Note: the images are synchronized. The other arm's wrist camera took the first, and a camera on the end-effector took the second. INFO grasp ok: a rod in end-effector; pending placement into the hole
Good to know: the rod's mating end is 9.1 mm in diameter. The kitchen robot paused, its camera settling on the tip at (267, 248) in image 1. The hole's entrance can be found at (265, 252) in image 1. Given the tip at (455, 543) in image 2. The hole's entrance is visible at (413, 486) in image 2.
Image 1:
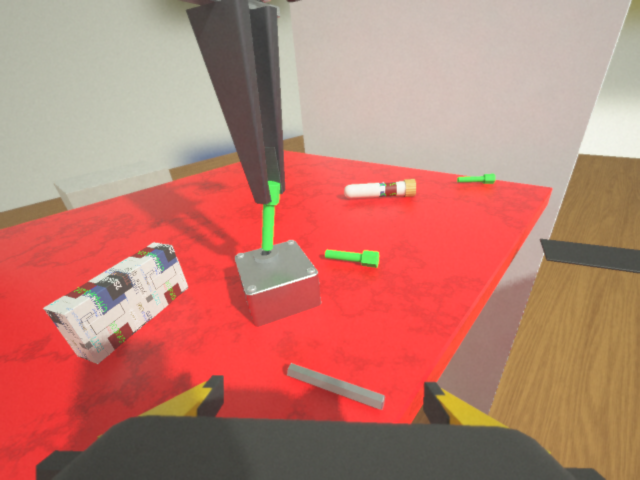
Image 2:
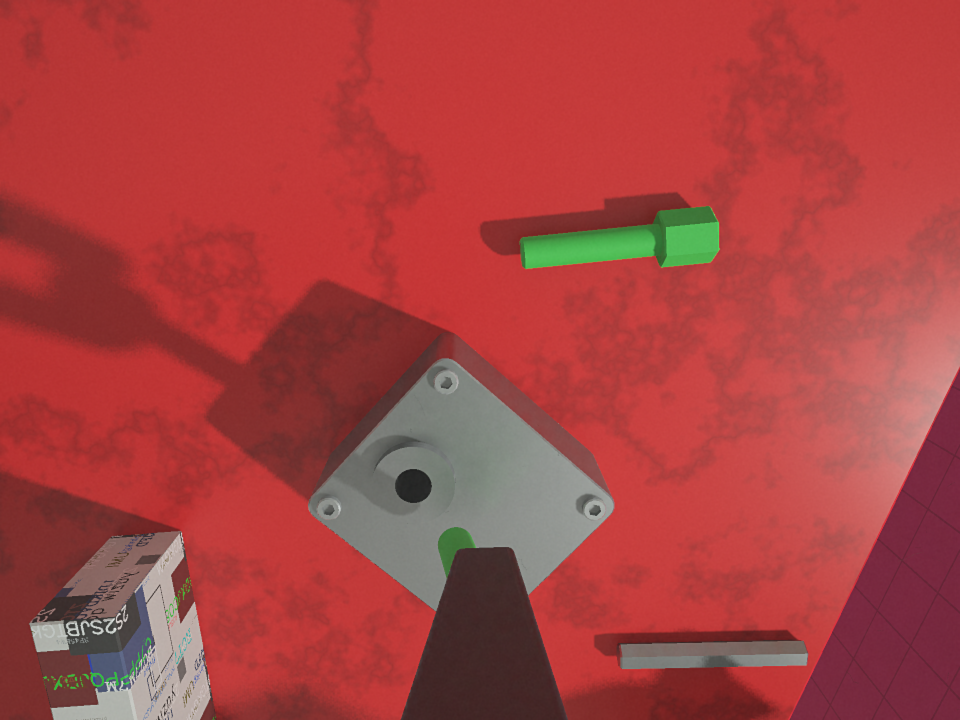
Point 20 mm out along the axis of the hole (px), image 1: (261, 232)
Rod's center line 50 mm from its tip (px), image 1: (269, 189)
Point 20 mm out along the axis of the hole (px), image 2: (407, 519)
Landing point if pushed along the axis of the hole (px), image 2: (455, 521)
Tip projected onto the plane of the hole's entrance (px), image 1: (269, 260)
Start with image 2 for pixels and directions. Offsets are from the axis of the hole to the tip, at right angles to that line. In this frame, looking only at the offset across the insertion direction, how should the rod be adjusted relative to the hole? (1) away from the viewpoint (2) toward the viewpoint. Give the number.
2
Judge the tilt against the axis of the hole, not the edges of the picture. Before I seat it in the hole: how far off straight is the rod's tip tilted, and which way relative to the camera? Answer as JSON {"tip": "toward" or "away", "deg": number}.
{"tip": "away", "deg": 10}
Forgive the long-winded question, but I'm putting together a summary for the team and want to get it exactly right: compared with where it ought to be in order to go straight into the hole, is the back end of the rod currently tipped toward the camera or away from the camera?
Toward
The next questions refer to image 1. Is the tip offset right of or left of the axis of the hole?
Right
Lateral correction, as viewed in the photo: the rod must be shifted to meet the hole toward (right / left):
Left
